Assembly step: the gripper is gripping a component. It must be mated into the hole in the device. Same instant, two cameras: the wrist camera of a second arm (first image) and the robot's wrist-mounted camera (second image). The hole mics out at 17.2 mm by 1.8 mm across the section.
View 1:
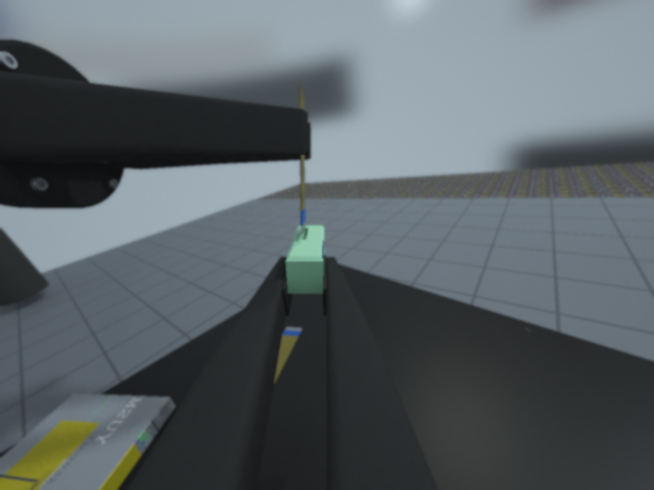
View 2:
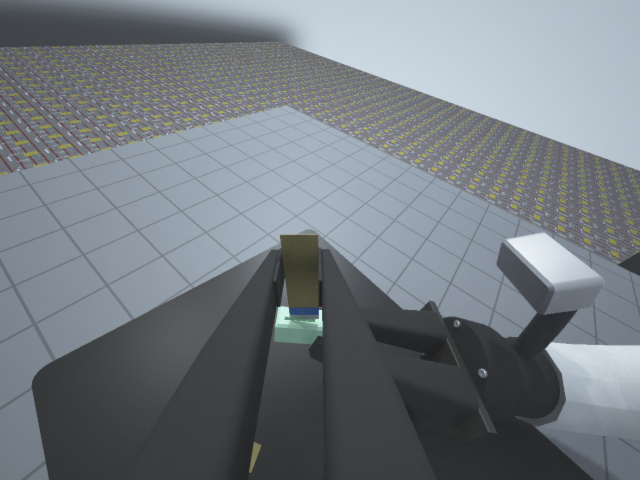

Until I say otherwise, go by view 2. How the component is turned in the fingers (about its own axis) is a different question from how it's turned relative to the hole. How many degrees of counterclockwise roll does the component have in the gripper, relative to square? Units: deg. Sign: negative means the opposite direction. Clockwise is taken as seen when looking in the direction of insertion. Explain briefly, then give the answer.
Across its tip, its midline runs from (290, 318) to (319, 318)
Square in the fingers, that would run from (290, 318) to (319, 318)
So it's rolled about 0°
So: 0
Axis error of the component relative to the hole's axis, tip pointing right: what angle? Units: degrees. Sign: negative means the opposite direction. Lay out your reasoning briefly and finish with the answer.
Tip at (304, 318)
50 mm back along its center line: (299, 249)
If it were straight, that would be at (316, 250)
The difference has a component of 16.4 px left
At about 2.25 px/mm, that's 16.4 / 2.25 = 7.3 mm
Its rear end leans asin(7.3 / 50) = 8° that way, so its tip points right
So: 8
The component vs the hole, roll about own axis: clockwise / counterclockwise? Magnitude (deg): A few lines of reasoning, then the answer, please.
Across its tip, its midline runs from (290, 318) to (319, 318)
Matched to the hole, that would run from (290, 318) to (319, 318)
So it's rolled about 0°
So: 0°
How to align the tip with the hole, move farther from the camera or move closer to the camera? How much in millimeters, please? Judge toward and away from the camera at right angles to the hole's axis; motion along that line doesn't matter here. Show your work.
View 2: tip at (304, 318), hole at (300, 319)
View 1: tip at (303, 230), hole at (305, 233)
Let g be the gap along the axis, d the offset away from view 2's camera, and s the offset to the right in view 2
s ≈ 2.5 mm
In view 2 it looks 0.7 mm out along the axis: 0.58 g + 0.82 d - 0.01 s = 0.7
In view 1 it looks 1.1 mm out along the axis: 0.94 g - 0.06 d - 0.33 s = 1.1
Solving: g = 2.0 mm, d = -0.5 mm
So: farther, 0.5 mm
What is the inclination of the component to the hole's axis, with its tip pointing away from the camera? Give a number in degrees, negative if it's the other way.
0
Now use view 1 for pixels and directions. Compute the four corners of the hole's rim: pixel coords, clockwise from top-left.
(304, 227), (308, 227), (305, 239), (301, 239)
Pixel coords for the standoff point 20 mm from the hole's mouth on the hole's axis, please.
(303, 191)
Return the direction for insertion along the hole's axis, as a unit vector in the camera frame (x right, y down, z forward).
[0.00, 0.92, 0.38]
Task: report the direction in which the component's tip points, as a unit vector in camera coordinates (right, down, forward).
[-0.01, 0.97, 0.24]
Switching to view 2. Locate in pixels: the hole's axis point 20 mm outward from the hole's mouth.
(303, 296)
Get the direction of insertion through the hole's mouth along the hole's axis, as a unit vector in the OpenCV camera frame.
[-0.14, 0.79, 0.59]
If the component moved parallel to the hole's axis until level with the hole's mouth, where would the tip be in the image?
(304, 320)
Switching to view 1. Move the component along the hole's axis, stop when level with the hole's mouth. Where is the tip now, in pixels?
(303, 234)
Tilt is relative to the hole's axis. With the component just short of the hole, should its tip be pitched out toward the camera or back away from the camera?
Back away from the camera
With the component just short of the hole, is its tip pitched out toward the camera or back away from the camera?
Out toward the camera
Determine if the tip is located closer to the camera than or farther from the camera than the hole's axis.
closer
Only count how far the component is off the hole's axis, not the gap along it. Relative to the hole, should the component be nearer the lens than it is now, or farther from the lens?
Farther
